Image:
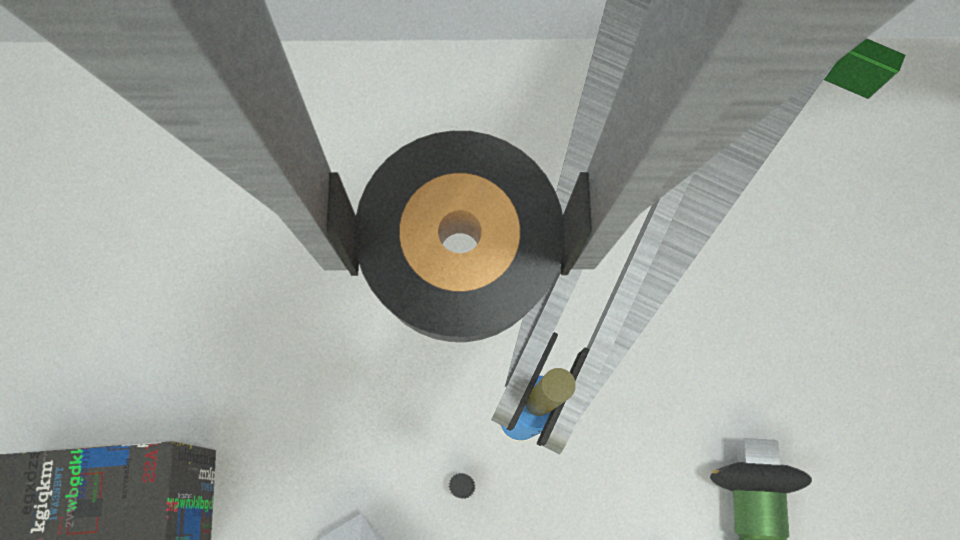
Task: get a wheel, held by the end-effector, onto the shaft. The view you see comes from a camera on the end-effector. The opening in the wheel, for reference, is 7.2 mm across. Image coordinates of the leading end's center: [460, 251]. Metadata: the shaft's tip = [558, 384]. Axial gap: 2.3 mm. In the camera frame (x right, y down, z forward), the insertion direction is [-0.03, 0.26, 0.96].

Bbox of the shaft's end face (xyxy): [541, 367, 575, 402]
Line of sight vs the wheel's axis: 10.2 deg
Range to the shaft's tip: 13.2 cm
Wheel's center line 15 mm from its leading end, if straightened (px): [459, 225]
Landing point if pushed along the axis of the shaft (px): [460, 255]
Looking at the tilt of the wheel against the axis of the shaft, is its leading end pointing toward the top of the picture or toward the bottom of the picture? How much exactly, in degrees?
Up, 7.4 deg
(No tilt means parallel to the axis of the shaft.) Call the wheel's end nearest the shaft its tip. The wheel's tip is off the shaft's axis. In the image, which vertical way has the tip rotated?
Up
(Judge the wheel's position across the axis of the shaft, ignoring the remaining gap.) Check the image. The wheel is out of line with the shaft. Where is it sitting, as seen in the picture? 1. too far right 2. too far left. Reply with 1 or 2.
2
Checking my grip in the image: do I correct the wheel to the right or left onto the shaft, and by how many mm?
Right, 18.5 mm
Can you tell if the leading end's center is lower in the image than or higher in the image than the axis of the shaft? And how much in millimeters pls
Higher, 25.0 mm
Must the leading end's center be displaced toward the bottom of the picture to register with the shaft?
Yes
